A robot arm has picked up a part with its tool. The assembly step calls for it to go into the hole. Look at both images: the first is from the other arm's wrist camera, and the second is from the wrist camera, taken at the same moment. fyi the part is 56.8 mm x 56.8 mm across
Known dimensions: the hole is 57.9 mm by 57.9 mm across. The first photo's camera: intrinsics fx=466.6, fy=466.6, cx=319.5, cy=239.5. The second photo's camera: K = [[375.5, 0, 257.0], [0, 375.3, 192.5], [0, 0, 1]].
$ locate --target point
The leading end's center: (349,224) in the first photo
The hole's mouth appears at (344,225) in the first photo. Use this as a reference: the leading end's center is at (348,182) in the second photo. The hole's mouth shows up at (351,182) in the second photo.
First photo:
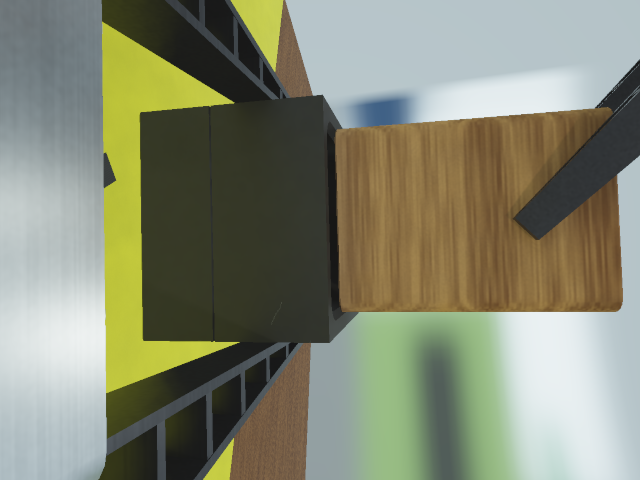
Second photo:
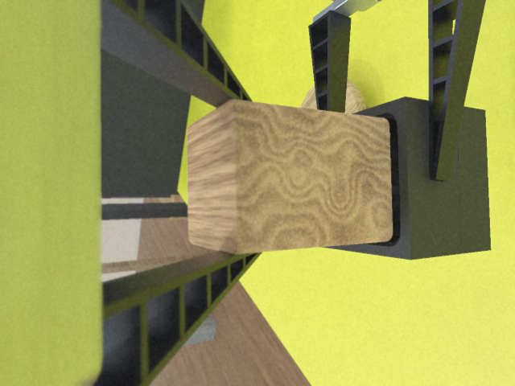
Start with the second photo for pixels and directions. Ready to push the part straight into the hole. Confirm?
Yes. It's lined up and straight, so slide it straight in.

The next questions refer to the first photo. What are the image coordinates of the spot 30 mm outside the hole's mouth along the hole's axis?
(430,221)

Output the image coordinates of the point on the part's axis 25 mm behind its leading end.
(420,222)

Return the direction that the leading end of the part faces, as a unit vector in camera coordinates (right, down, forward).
[-0.98, 0.03, 0.20]

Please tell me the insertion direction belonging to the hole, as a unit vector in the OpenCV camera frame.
[-0.98, 0.03, 0.20]

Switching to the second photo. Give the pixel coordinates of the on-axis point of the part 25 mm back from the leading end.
(308,182)

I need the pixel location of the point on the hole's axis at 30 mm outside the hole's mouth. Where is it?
(303,182)

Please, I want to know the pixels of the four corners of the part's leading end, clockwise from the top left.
(314,137), (389,115), (393,242), (316,234)

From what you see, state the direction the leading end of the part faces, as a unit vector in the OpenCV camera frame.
[0.88, 0.00, 0.47]

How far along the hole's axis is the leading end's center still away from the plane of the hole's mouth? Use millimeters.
2 mm

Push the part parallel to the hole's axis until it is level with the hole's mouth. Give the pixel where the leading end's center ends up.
(351,182)

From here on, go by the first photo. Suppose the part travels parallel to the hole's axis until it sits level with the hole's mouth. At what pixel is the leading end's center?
(344,225)

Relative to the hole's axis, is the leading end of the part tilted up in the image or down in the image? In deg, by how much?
0°
